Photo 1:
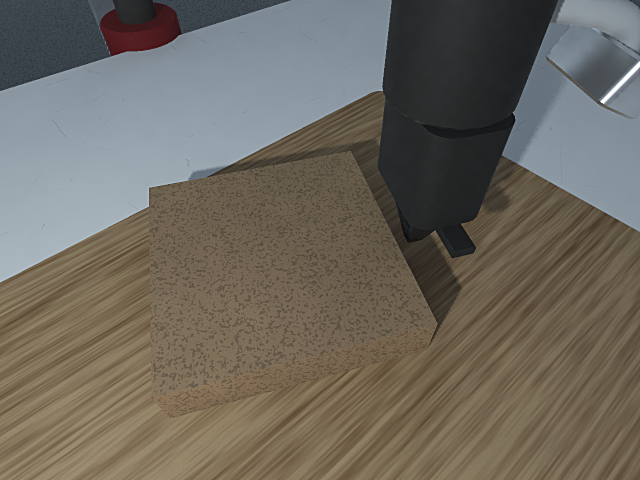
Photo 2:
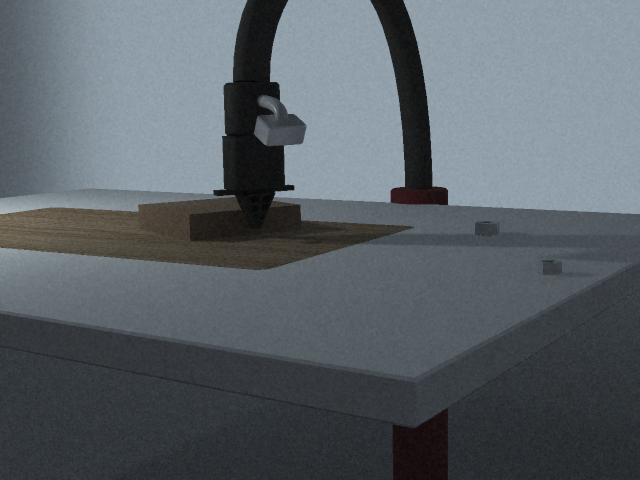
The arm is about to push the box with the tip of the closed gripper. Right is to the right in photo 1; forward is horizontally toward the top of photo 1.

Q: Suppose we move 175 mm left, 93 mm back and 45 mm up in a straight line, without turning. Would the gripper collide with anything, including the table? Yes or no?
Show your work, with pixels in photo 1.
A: Path of the gripper's tip: [412, 237] to [83, 329]
Height above the table: 10 mm to 55 mm
After 13 mm, a finger hits the box at [392, 236].
Answer: Yes
